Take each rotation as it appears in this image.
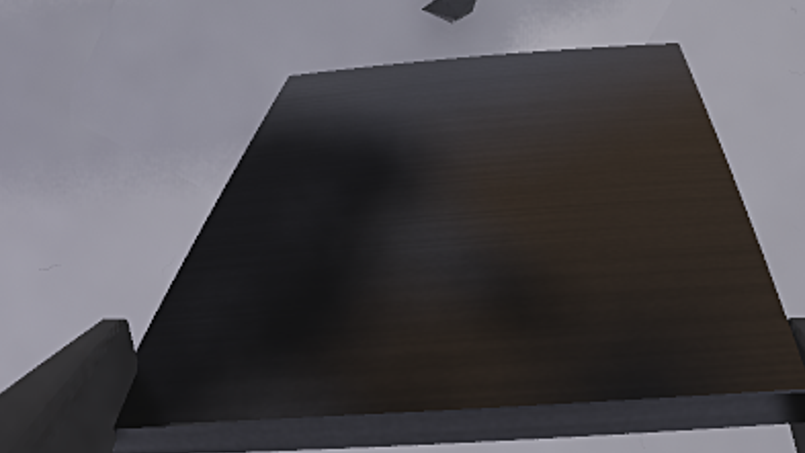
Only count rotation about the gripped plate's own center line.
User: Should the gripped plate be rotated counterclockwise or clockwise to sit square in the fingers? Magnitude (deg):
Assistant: 6° clockwise

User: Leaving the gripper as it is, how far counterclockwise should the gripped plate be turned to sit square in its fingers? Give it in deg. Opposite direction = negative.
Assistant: -6
